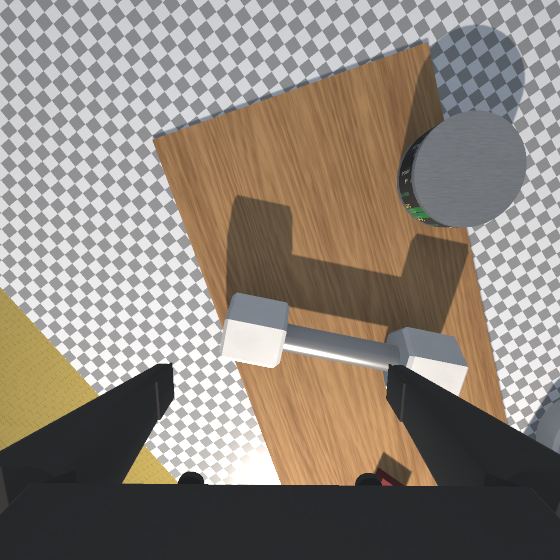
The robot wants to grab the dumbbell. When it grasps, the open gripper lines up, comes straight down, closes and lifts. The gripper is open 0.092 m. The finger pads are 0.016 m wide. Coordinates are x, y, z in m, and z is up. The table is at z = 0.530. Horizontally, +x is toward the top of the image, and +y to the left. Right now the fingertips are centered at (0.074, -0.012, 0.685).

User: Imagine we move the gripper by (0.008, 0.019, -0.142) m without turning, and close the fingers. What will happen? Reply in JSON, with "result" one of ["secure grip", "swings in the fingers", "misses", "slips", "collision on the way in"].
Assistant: {"result": "slips"}

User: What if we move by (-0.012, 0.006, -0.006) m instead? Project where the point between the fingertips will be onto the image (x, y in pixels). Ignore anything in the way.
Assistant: (268, 396)

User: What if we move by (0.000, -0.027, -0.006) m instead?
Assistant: (340, 374)

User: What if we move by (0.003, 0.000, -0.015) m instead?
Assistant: (280, 359)

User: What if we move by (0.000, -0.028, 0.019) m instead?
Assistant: (355, 406)
